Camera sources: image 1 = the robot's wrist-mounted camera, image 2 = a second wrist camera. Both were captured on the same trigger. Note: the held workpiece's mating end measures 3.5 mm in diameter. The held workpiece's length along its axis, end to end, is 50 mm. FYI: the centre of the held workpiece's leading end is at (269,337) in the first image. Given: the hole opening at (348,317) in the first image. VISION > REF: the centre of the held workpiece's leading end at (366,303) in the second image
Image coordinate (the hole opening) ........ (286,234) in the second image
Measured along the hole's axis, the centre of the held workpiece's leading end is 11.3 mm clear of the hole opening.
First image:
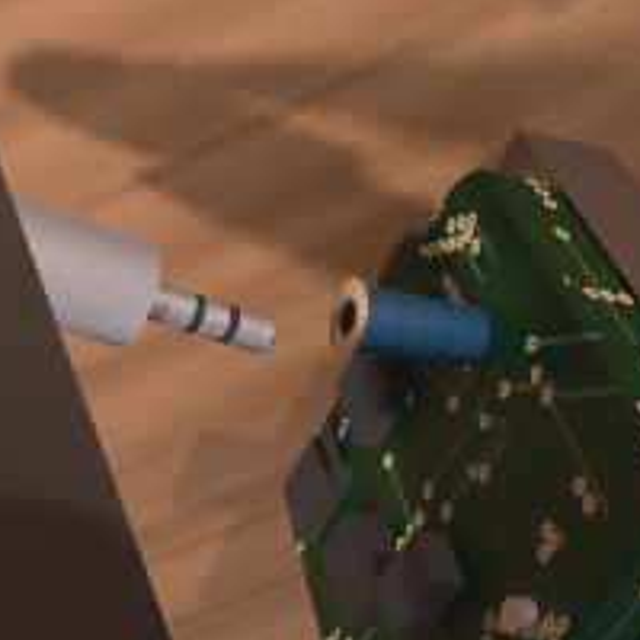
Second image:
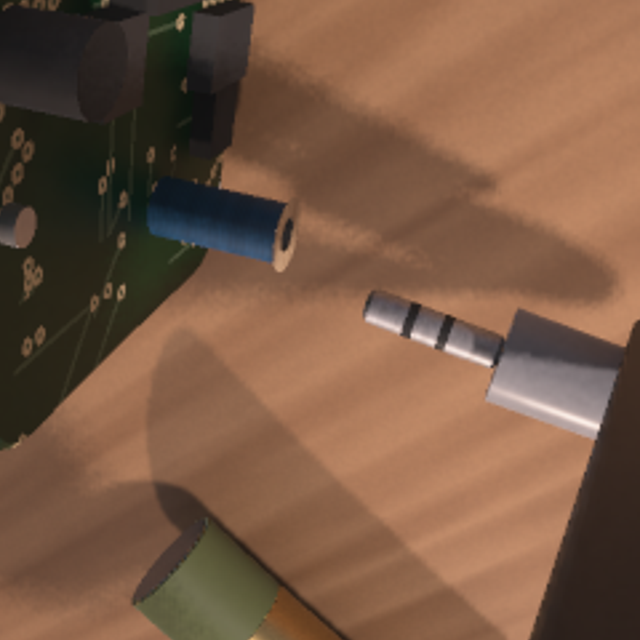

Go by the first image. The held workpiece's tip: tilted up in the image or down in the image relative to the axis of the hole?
down

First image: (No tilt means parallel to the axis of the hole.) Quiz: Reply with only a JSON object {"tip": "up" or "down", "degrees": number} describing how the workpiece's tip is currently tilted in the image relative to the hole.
{"tip": "down", "degrees": 7}

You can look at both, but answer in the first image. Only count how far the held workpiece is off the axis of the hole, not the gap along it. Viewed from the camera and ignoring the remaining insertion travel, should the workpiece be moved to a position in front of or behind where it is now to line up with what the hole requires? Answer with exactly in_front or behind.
behind

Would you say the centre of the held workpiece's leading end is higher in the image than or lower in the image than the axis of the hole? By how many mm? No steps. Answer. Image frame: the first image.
lower, 3.0 mm

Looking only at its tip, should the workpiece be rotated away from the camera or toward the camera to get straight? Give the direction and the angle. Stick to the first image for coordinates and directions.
Toward the camera, 5°

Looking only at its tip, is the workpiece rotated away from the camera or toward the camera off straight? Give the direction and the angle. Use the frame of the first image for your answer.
Away from the camera, 5°
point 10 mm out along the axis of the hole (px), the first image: (257,303)
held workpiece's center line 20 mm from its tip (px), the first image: (70,274)
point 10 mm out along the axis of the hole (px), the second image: (376,255)
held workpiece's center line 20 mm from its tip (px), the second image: (558,375)
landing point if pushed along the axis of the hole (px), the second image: (259,277)
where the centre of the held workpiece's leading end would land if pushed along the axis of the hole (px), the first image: (376,353)

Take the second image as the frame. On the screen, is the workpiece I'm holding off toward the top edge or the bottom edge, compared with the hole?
bottom

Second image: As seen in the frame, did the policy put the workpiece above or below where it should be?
Below
